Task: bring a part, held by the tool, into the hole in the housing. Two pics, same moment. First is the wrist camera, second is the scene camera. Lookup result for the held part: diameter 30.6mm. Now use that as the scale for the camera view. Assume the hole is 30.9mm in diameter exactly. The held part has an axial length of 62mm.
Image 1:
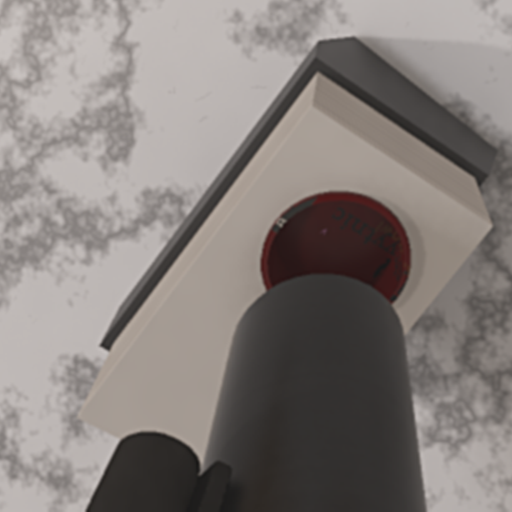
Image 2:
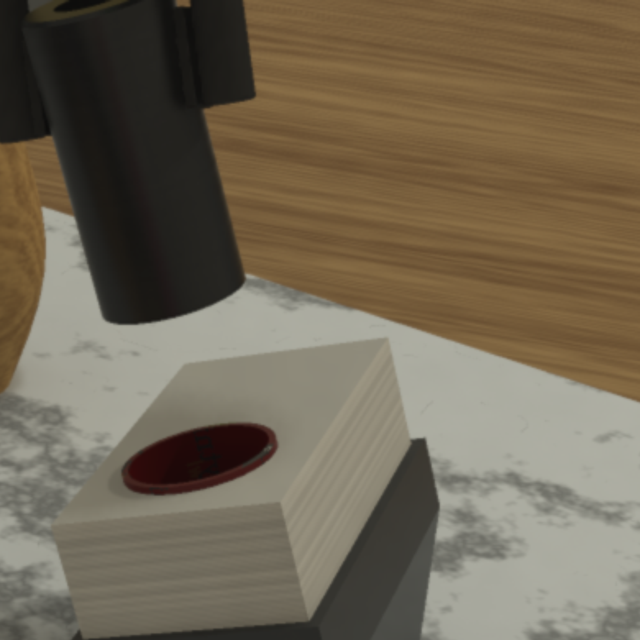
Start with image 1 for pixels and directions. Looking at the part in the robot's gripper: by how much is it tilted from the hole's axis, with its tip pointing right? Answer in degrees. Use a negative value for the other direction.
-1

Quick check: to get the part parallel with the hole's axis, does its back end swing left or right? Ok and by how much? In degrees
Left, 1 deg

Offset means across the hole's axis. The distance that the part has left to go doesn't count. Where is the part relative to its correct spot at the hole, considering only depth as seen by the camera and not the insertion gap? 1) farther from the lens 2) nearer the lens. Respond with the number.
2

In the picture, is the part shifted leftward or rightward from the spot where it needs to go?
It's shifted leftward.

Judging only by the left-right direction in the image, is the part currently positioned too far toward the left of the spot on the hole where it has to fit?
Yes
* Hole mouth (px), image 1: (336, 263)
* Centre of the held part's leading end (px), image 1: (319, 352)
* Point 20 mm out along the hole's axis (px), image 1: (334, 316)
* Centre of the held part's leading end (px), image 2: (173, 296)
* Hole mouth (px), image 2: (198, 454)
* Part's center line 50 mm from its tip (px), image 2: (110, 59)
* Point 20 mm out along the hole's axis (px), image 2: (176, 367)
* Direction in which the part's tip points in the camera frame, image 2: [0.27, 0.88, 0.39]
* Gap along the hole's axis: 35.9 mm
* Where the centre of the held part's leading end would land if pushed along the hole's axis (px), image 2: (213, 455)
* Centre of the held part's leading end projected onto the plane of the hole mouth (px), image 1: (326, 248)
